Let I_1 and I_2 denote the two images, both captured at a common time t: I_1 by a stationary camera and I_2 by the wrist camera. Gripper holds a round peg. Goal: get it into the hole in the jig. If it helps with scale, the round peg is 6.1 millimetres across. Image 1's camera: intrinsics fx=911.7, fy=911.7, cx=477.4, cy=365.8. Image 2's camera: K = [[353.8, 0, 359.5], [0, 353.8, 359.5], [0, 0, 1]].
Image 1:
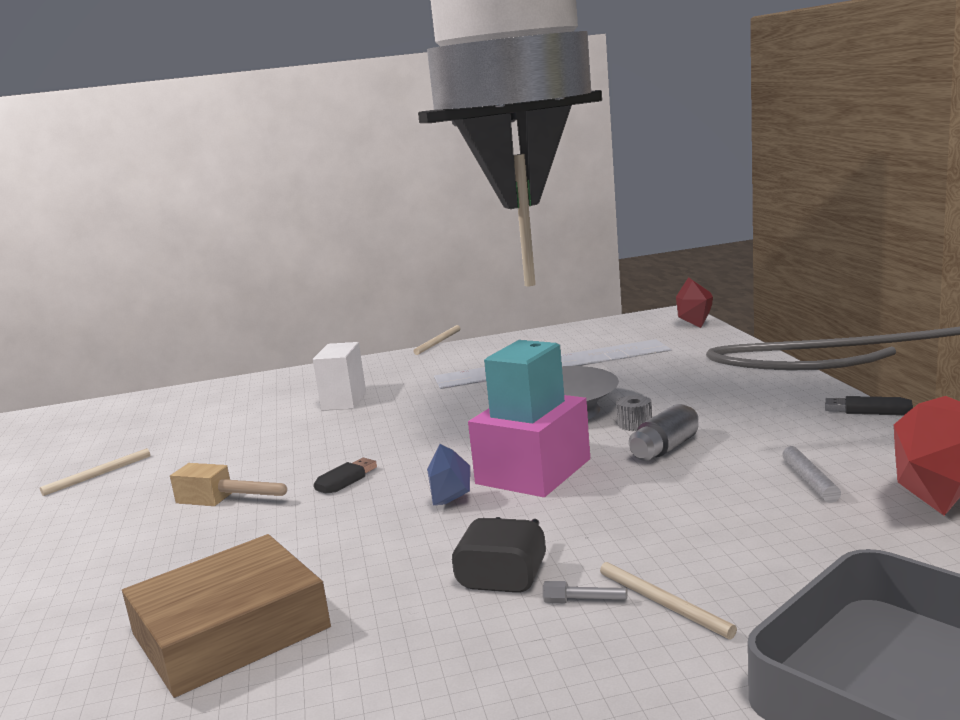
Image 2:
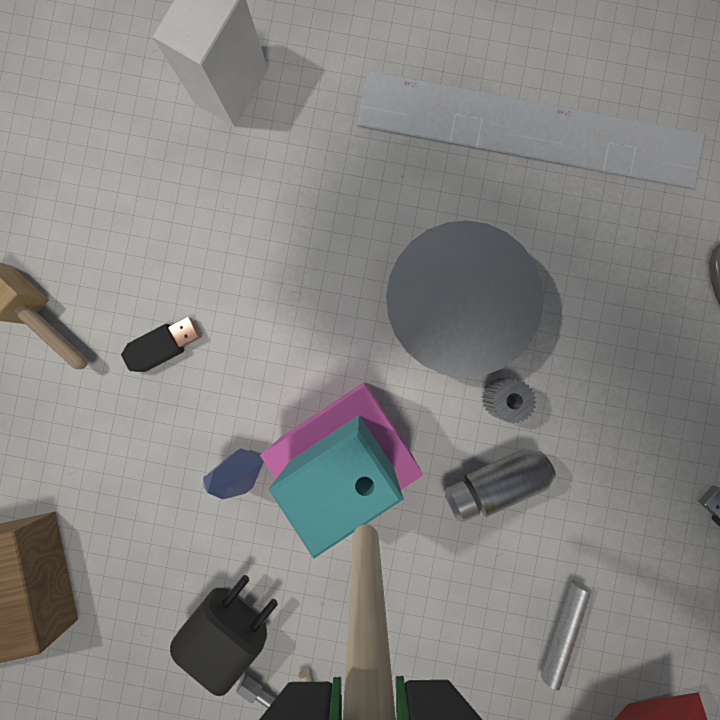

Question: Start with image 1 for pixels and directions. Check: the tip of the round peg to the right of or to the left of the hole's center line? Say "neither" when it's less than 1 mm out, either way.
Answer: neither
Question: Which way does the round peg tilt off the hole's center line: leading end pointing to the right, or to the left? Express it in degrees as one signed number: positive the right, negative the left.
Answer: 0.0
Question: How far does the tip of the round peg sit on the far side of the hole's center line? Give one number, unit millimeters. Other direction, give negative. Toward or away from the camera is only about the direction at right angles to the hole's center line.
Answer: 0.0
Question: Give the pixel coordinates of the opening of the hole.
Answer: (535, 345)
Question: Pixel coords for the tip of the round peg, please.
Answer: (530, 285)
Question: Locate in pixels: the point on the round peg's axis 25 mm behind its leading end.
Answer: (526, 240)
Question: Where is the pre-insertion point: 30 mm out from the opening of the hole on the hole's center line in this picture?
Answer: (530, 293)
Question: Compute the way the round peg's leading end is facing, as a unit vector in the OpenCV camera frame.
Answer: [0.10, 0.95, 0.31]
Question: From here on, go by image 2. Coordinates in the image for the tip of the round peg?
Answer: (365, 537)
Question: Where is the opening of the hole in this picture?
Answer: (364, 486)
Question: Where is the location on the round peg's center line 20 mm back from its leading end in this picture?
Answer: (366, 592)
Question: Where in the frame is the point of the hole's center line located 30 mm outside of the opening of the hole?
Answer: (365, 527)
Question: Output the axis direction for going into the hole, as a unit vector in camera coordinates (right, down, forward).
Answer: [0.01, 0.01, 1.00]
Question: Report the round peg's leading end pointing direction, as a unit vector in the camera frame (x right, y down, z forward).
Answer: [0.01, 0.01, 1.00]
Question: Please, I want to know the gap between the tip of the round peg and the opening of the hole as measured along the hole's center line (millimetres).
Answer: 35.1
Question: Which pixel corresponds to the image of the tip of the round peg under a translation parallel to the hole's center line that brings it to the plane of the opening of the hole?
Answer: (364, 486)
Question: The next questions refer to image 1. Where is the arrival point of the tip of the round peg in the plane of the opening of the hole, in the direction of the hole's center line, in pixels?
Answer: (535, 345)
